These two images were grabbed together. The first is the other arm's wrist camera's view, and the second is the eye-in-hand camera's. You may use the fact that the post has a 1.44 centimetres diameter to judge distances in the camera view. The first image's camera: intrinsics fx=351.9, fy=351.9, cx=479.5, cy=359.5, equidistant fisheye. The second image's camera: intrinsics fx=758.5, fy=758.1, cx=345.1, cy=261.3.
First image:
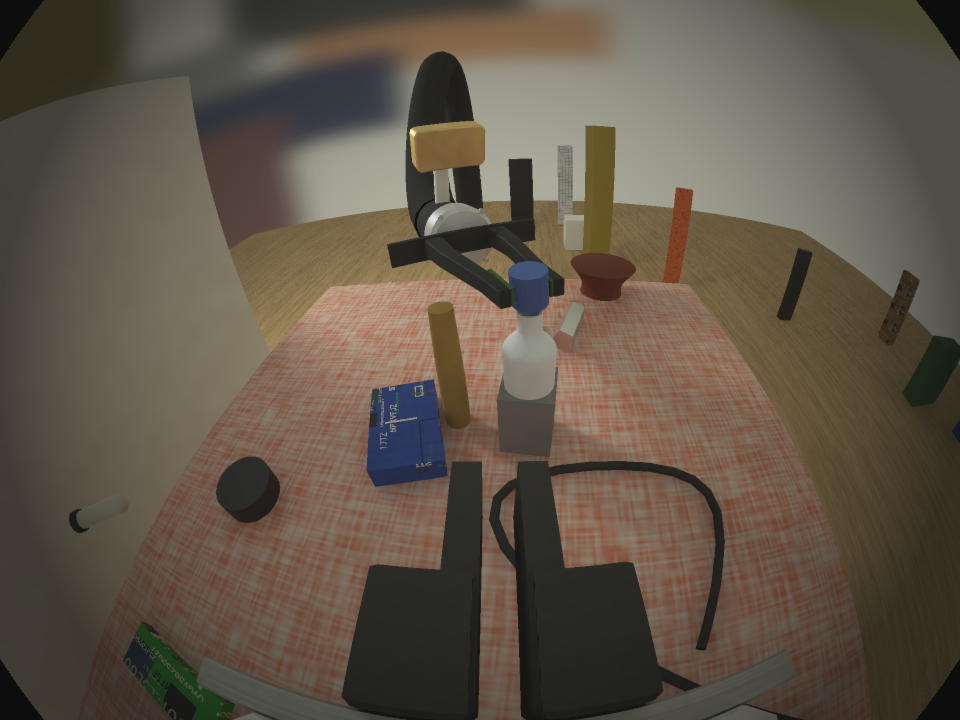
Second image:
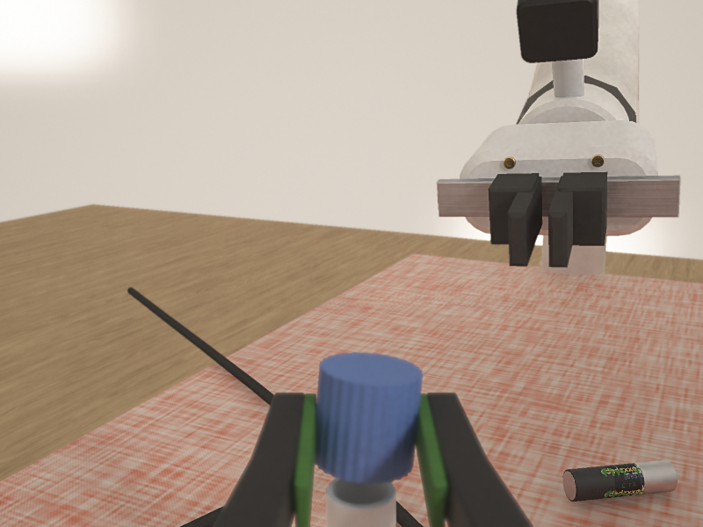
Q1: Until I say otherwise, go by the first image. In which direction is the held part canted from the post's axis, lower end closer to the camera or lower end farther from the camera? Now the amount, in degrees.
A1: farther, 5°

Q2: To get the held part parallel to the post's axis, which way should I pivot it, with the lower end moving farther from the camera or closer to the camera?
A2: closer

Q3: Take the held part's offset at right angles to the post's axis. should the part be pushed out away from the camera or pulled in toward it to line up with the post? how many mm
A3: pushed out away from the camera, 1.1 mm

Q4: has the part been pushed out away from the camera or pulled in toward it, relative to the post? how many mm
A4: pulled in toward the camera, 1.1 mm

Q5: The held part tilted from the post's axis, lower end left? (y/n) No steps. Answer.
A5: no

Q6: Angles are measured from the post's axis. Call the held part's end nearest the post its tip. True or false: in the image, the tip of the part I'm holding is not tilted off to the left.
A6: True
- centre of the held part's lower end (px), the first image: [530, 302]
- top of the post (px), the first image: [529, 310]
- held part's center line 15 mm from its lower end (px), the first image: [528, 278]
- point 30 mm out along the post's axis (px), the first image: [529, 260]
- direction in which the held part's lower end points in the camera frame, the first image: [0.13, 0.73, 0.66]
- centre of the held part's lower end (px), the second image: [362, 460]
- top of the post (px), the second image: [361, 489]
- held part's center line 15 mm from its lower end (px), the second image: [369, 390]
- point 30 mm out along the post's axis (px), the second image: [361, 350]
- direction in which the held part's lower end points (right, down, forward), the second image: [-0.08, 0.98, 0.18]
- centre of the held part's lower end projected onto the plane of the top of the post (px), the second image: [362, 486]
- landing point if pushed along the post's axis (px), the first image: [530, 311]

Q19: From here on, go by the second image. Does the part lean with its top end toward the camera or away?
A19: away
